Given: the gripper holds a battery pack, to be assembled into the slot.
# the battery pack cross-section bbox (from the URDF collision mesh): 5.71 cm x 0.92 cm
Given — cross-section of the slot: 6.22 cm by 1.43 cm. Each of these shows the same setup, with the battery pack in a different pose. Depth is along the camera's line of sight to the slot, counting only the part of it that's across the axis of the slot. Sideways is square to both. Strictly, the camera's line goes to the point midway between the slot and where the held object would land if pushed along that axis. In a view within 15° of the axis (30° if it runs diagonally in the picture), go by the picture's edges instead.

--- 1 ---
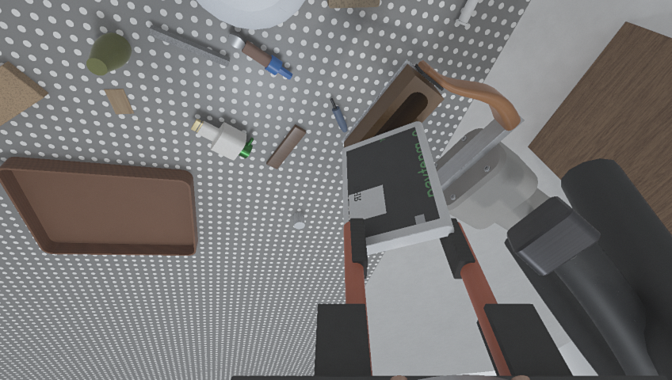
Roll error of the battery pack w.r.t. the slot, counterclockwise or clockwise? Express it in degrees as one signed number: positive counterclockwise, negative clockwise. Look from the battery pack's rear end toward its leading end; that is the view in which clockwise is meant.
-29
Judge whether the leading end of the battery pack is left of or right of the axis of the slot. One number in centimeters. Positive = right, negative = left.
-0.8
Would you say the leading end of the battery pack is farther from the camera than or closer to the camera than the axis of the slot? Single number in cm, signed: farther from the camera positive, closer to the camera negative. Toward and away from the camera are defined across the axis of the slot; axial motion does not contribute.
0.2
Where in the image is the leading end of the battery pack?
(381, 139)
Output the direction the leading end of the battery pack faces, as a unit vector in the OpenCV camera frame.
[0.00, -0.75, 0.66]

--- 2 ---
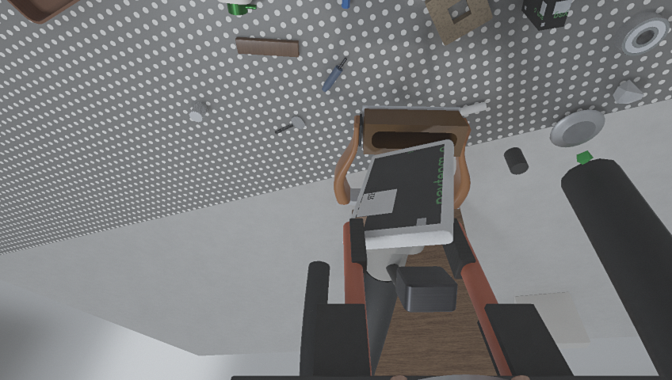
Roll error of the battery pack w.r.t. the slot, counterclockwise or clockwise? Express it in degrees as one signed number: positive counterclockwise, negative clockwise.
24
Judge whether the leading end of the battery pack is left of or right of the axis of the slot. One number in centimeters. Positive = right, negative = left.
-0.5
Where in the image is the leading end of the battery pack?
(410, 153)
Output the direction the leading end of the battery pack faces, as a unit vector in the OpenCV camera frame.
[0.27, -0.63, 0.73]

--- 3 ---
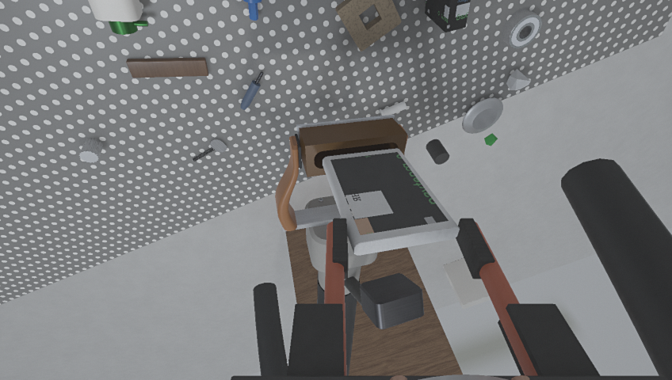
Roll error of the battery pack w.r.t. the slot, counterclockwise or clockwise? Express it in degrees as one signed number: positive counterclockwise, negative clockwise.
0
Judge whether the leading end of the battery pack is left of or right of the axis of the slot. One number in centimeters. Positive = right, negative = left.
0.2
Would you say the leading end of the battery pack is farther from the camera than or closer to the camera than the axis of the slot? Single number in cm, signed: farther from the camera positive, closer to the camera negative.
0.2
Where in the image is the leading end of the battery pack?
(362, 157)
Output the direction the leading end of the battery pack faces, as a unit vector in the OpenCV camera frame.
[-0.22, -0.59, 0.78]

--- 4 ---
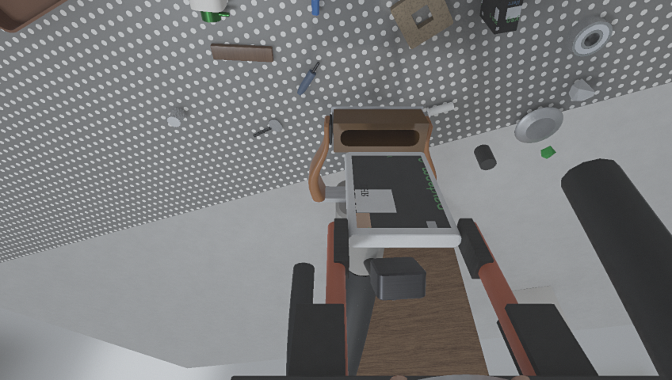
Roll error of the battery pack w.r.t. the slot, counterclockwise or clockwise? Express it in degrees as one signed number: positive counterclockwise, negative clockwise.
0
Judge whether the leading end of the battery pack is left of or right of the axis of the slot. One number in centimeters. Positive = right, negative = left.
0.0
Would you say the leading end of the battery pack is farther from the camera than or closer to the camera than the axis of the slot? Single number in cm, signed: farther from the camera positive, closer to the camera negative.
0.0
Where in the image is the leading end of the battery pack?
(384, 157)
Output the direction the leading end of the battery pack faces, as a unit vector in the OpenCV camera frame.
[0.00, -0.60, 0.80]

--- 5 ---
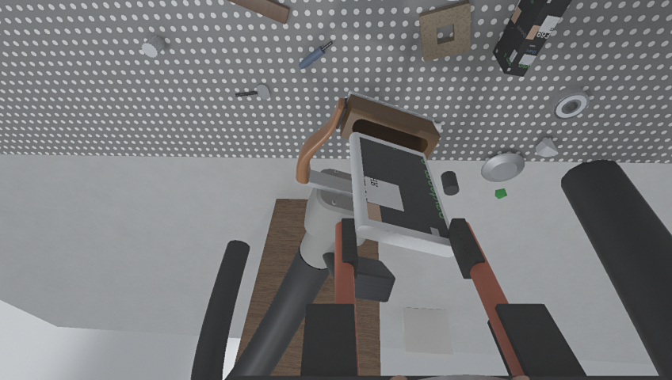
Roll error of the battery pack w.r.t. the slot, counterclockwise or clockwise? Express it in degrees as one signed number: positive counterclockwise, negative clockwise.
-1
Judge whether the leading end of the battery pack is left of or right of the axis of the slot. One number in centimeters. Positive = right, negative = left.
-0.4
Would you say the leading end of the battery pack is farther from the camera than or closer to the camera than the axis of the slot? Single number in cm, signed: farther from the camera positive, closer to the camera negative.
-0.7
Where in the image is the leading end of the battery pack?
(387, 147)
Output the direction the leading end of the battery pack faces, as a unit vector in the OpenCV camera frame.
[-0.01, -0.68, 0.73]

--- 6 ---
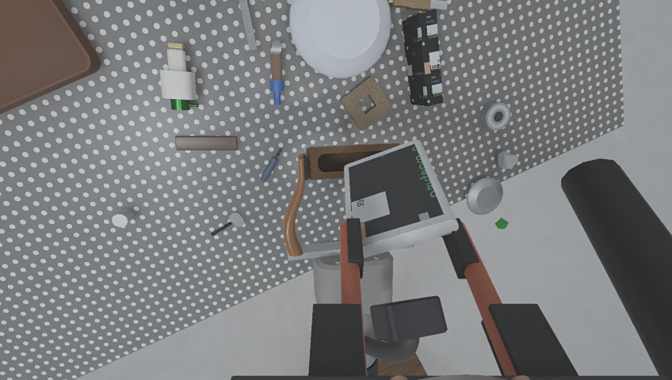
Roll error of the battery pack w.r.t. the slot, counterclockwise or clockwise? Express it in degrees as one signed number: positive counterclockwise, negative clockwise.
23
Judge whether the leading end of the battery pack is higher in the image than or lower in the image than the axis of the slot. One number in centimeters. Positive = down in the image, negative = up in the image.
-0.4
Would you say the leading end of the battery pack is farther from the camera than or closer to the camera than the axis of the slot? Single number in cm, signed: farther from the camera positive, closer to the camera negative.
1.1
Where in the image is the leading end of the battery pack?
(382, 157)
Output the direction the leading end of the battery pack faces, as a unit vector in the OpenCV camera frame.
[0.00, -0.60, 0.80]

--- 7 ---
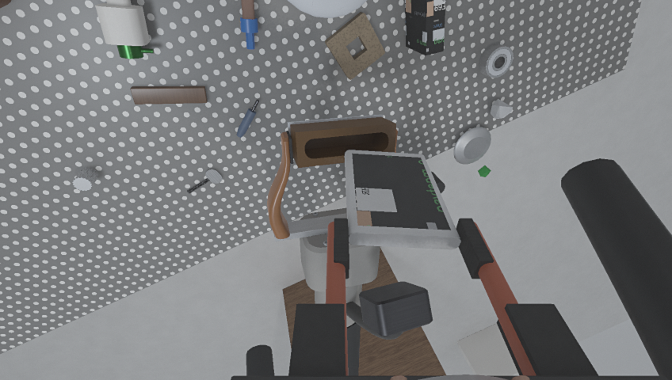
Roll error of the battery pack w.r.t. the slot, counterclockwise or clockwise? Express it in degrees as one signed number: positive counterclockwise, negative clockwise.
-4
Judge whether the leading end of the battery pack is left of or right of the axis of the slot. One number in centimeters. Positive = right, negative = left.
2.4
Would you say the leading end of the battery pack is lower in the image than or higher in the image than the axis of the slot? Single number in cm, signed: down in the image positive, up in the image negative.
0.8
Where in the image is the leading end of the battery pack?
(384, 157)
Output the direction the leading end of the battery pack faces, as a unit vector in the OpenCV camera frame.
[0.00, -0.60, 0.80]

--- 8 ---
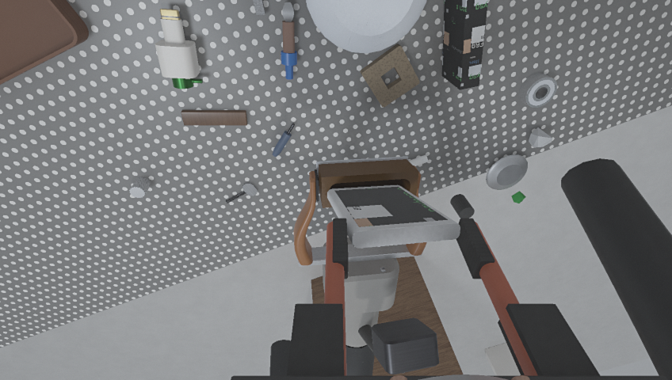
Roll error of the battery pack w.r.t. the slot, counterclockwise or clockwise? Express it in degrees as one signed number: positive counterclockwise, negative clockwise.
-1
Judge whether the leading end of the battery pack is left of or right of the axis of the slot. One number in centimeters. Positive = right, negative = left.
-0.5
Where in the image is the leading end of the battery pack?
(365, 192)
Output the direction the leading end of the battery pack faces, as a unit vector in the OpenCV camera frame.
[-0.17, -0.25, 0.95]
